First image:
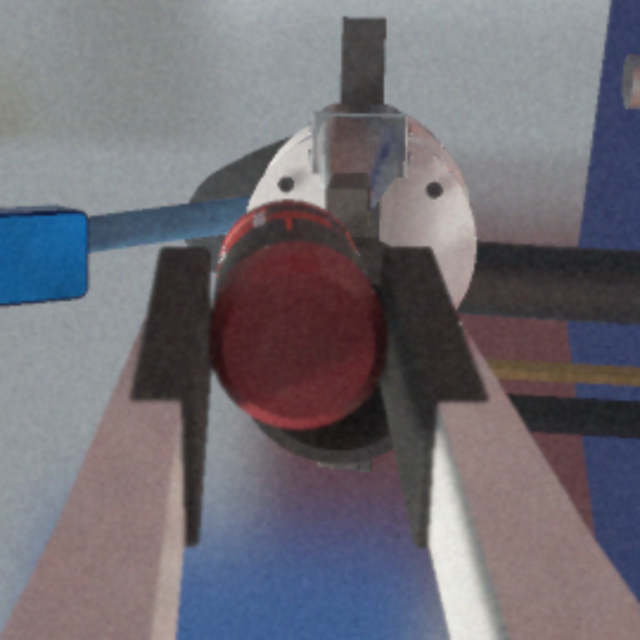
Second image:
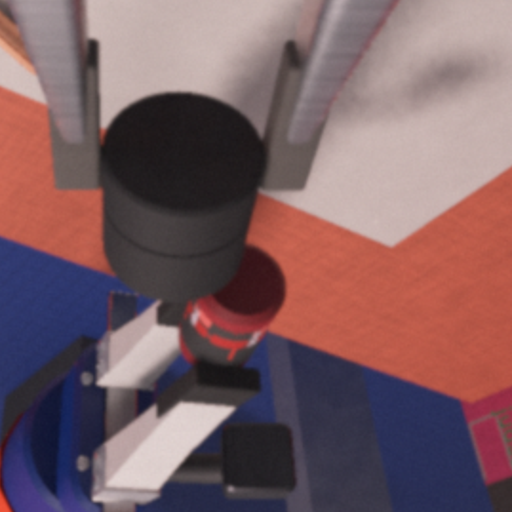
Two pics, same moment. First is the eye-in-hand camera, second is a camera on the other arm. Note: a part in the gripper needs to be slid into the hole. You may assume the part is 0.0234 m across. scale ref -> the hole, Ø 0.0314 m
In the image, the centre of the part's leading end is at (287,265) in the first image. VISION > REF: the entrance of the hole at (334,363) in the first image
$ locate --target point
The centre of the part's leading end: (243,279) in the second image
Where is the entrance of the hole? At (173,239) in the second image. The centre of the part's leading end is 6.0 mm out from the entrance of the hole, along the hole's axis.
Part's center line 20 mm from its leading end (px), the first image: (291,295)
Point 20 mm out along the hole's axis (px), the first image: (328,397)
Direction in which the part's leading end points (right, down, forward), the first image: [0.02, -0.11, 0.99]
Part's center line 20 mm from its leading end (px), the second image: (229,308)
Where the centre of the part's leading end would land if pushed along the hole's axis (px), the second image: (246,267)
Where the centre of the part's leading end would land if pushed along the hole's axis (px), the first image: (290,259)

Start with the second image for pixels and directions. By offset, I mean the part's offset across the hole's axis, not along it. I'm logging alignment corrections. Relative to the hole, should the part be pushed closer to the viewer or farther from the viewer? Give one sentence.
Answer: It should be pushed farther from the viewer.

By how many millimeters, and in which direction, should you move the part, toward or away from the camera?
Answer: 4 mm away from the camera

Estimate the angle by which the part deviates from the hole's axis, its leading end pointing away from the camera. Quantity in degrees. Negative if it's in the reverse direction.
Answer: -6

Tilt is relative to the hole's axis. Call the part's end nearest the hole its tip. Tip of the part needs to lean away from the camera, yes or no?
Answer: Yes

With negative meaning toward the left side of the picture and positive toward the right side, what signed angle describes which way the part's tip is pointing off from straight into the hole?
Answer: +4°

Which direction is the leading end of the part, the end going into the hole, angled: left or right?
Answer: right

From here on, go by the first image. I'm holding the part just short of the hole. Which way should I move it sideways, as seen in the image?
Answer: Right.

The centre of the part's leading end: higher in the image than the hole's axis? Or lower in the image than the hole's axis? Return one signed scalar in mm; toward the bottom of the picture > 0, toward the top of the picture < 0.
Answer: -18

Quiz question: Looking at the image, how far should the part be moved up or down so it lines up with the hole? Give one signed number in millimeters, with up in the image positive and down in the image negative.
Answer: -18 mm

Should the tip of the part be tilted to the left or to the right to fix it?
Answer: The tip should be tilted to the right.
